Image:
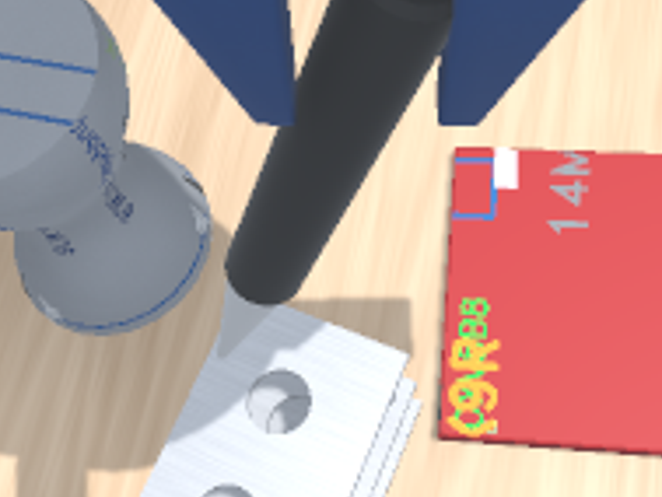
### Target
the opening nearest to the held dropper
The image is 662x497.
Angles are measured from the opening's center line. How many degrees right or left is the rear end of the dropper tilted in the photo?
21° right.

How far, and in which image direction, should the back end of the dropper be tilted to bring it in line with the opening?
21° to the left

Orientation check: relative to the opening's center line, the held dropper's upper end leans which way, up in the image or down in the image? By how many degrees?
up, 2°

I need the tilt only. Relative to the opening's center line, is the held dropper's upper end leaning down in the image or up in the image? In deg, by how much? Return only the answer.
up, 2°

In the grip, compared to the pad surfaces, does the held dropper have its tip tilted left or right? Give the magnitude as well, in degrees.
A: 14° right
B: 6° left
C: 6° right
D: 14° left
D

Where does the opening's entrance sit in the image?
(279, 401)

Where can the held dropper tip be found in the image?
(222, 353)

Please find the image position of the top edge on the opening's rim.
(279, 369)

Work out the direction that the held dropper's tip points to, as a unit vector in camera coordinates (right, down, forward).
[-0.22, 0.47, 0.86]

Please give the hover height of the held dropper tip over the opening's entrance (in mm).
36.7 mm

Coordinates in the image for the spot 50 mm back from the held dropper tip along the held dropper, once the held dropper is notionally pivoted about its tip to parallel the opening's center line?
(140, 252)

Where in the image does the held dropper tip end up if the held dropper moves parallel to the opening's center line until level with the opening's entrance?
(262, 402)

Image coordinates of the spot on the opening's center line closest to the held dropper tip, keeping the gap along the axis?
(241, 352)
